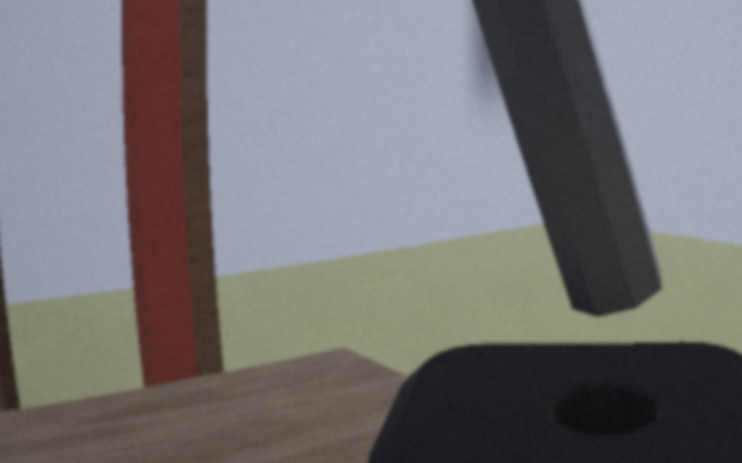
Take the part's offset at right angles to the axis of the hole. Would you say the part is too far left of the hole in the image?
No
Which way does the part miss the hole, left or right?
right
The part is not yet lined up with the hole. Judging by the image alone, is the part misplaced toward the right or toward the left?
Toward the right
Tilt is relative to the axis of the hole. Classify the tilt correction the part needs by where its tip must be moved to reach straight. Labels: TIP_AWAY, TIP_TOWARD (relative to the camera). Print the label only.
TIP_TOWARD
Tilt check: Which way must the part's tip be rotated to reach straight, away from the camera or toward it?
The tip must be rotated 8° toward the camera.
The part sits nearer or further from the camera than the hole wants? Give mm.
Further, 4.2 mm.
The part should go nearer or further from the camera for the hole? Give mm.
Nearer, 4.2 mm.
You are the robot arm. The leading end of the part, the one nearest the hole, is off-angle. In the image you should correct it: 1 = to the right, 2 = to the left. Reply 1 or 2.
2
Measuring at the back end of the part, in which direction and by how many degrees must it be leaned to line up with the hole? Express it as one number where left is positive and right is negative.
-15°
